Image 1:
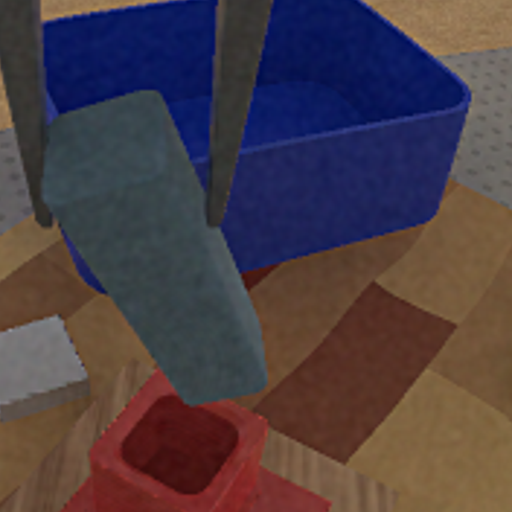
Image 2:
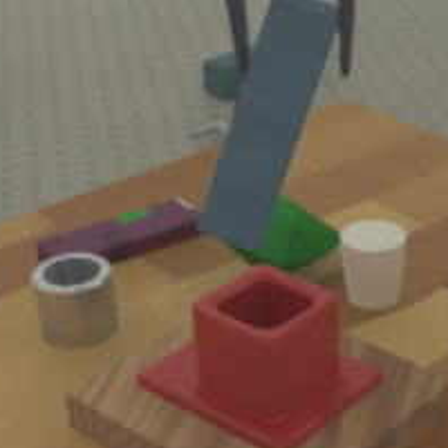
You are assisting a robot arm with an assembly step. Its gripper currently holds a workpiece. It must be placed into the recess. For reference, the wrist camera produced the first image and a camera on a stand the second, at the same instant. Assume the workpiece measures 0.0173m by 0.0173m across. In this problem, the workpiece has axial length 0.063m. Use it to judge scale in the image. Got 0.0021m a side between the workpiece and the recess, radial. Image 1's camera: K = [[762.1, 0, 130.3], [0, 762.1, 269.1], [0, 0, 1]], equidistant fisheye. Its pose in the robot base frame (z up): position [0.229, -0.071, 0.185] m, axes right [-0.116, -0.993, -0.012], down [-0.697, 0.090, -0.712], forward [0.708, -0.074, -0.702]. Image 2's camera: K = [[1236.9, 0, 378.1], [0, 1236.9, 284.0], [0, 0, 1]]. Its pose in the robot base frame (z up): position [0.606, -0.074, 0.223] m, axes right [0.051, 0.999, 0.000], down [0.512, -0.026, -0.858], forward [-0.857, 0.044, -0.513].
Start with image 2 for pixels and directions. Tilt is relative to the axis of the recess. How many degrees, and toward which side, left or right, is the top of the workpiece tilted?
21 degrees, right
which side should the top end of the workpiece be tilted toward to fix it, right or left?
left
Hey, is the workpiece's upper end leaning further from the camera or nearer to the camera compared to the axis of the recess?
Further
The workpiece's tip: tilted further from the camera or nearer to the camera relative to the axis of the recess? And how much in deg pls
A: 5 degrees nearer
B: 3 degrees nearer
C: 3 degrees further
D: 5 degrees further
A
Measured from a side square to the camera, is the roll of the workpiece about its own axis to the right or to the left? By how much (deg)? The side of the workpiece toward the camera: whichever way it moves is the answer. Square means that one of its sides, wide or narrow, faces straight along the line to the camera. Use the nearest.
2 degrees left
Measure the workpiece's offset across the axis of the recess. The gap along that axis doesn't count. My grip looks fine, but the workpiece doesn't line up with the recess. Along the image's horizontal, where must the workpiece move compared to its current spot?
To the right of it.
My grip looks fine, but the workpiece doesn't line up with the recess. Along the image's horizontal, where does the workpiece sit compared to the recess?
To the left of it.
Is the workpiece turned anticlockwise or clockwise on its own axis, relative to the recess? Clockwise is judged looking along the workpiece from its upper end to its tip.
Anticlockwise
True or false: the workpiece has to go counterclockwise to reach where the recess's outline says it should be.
False.
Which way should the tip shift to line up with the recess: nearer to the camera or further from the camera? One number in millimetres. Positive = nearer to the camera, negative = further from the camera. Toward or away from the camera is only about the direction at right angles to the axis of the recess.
-1.8
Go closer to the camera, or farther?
Farther.
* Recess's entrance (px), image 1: [180, 438]
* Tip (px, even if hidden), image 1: [221, 361]
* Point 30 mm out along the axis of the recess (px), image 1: [186, 351]
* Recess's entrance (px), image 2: [265, 299]
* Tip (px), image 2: [231, 231]
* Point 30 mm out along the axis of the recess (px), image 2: [259, 201]
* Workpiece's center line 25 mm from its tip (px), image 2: [260, 145]
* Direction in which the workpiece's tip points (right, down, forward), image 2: [-0.34, 0.87, 0.36]
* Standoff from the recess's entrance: 22.6 mm
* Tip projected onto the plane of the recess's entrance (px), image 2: [236, 304]
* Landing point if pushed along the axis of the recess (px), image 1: [213, 425]
